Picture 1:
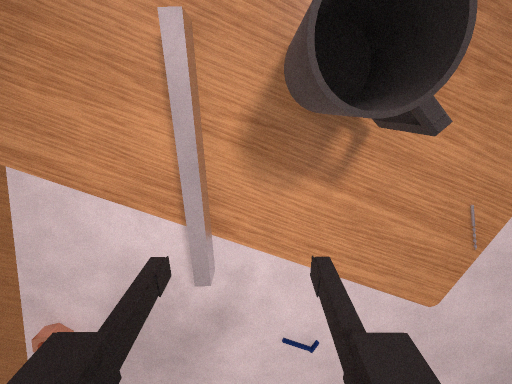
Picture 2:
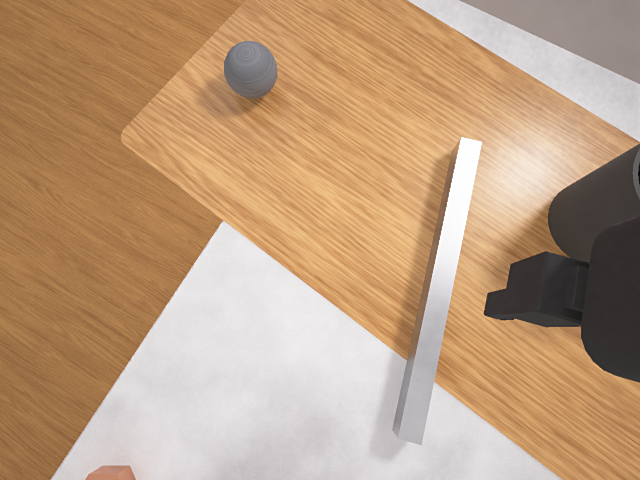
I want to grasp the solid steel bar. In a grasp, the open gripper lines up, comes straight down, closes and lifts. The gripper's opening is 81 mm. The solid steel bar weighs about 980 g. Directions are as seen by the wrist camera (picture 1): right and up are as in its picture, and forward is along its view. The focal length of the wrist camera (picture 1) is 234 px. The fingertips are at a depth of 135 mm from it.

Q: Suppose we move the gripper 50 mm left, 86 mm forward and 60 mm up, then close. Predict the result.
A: It's held firmly, and lifts cleanly.
